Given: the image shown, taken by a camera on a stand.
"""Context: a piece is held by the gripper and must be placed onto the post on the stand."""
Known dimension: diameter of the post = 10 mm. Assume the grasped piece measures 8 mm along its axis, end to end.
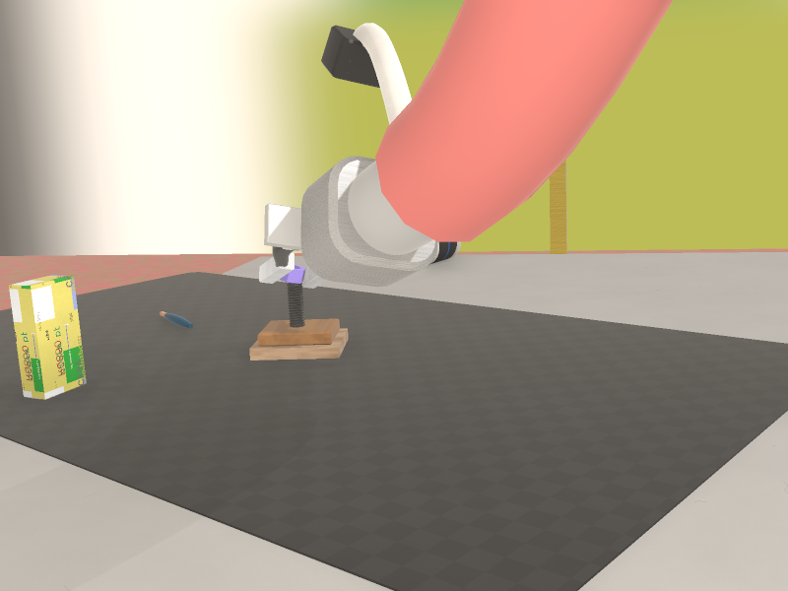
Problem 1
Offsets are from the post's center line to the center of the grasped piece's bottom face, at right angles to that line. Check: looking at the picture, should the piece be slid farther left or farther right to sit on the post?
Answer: Farther right
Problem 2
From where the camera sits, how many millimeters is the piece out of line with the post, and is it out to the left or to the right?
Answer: 2.9 mm, to the left
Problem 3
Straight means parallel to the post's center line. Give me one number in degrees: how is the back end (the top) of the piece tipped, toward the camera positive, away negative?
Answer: +3°
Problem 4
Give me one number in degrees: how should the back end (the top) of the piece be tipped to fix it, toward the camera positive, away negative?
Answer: -3°
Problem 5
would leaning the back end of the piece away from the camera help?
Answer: yes
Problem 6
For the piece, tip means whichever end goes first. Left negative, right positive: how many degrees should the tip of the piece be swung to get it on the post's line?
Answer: 15°
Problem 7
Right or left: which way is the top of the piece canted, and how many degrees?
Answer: Right, 15 degrees
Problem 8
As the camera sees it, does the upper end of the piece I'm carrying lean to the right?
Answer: Yes
